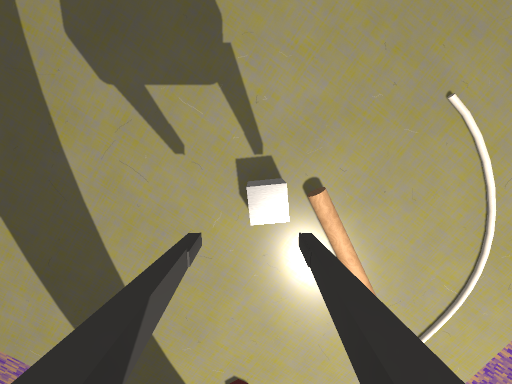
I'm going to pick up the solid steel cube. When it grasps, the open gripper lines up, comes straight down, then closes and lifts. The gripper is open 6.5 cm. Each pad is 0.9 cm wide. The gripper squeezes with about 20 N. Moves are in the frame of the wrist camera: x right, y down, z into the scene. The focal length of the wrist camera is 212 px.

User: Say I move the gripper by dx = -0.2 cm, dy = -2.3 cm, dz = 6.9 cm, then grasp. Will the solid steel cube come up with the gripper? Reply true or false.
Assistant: false

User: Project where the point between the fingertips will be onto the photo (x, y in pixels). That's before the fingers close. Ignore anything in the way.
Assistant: (250, 201)

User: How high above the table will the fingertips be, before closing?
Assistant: 1.7 cm

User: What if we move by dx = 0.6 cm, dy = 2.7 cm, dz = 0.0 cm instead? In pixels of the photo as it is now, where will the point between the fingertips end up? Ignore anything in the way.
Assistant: (258, 278)

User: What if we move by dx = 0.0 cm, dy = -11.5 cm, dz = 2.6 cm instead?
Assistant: (251, 87)

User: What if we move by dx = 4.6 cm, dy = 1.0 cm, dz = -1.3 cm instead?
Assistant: (323, 260)

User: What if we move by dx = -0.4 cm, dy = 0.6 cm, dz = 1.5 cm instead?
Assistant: (246, 241)
